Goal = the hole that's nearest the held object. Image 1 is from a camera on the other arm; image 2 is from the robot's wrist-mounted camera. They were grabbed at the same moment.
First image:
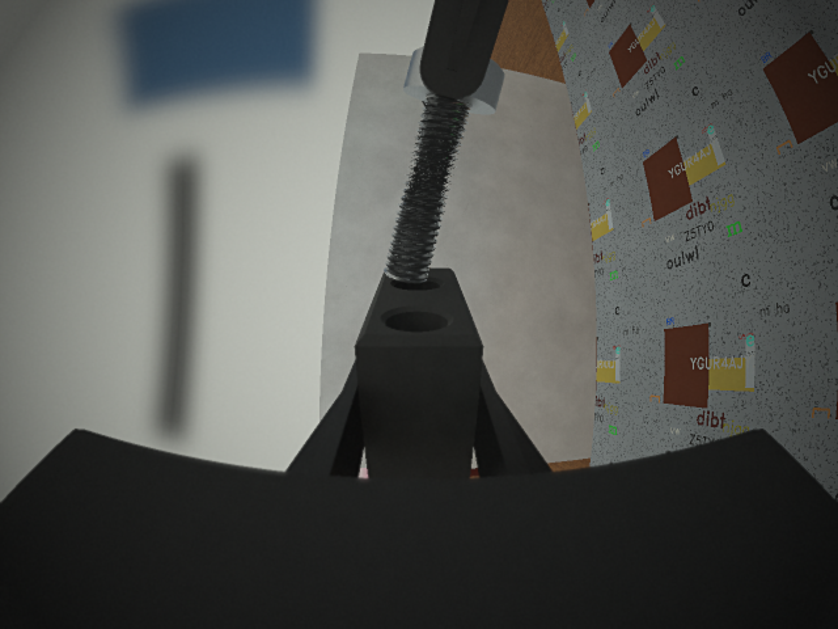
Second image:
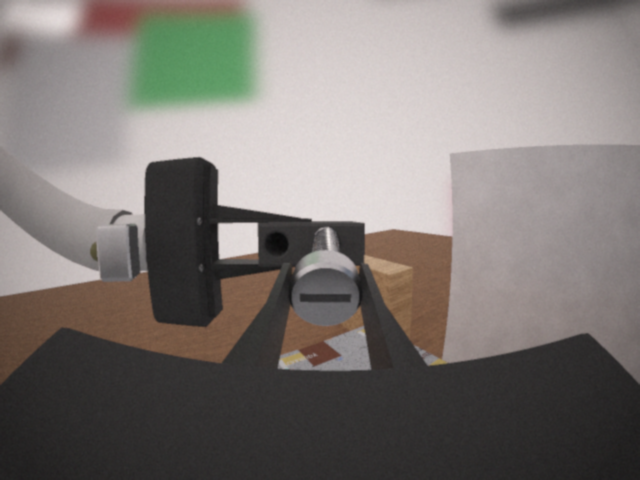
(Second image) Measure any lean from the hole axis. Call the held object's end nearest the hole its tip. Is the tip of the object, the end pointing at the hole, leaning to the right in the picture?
Yes
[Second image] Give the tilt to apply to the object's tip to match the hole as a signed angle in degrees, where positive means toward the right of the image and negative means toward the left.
-3.4°
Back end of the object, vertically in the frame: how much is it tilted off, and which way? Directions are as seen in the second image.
13.6°, down
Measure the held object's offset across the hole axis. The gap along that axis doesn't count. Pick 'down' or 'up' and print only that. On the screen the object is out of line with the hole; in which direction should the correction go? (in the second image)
down
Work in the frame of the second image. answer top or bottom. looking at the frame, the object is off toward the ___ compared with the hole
top
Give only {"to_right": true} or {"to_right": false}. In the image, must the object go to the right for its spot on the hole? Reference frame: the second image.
{"to_right": true}
